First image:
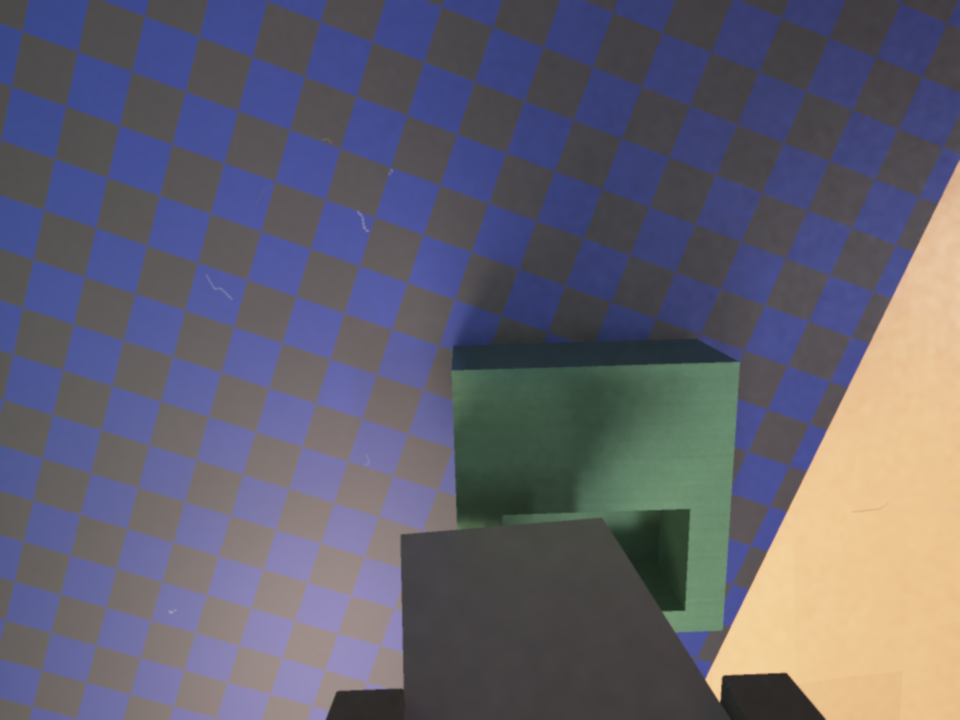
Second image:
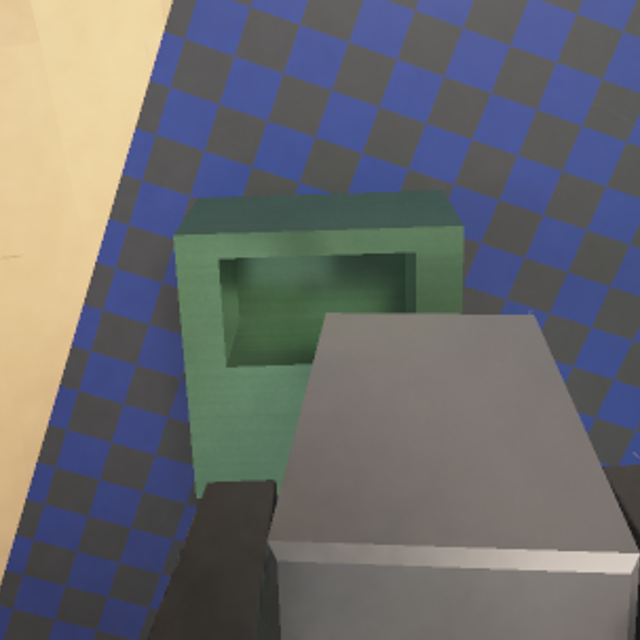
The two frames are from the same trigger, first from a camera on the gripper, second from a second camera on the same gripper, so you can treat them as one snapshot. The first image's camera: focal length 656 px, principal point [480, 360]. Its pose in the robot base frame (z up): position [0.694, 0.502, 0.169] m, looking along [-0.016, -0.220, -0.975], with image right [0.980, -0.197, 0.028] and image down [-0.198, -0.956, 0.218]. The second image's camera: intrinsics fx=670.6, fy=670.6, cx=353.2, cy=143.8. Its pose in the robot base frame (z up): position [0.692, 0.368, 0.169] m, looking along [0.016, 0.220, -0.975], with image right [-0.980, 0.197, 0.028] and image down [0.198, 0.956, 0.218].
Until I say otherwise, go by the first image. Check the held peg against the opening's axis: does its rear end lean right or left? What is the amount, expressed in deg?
5.0 degrees right
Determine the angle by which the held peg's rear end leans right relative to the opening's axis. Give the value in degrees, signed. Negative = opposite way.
5.0
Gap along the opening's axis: 12.4 mm
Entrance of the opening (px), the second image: [319, 310]
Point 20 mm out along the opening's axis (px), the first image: [618, 623]
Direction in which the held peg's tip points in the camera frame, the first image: [-0.13, -0.25, 0.96]
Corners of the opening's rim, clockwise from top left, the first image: [502, 515], [690, 508], [685, 610], [504, 617]
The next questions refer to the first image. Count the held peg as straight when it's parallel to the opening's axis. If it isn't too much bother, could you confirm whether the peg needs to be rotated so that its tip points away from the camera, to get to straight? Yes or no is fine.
Yes
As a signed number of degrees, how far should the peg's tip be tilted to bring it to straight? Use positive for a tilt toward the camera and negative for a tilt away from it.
-3.4°
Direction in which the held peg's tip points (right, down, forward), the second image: [0.07, -0.18, 0.98]
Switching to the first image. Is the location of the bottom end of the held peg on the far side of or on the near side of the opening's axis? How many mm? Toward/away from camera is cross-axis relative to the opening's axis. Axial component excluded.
10.0 mm to the near side
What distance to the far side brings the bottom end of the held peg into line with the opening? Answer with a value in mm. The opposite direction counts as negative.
10.0
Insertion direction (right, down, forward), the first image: [-0.03, -0.22, 0.98]
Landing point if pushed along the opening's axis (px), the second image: [420, 333]
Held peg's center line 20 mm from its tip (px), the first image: [523, 647]
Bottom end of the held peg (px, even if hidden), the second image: [428, 366]
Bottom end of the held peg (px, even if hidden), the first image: [502, 575]
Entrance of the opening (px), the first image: [595, 564]
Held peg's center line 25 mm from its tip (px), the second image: [435, 454]
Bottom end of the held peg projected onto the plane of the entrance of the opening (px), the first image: [498, 542]
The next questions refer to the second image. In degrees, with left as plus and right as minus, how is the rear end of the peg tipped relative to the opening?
+5.5°
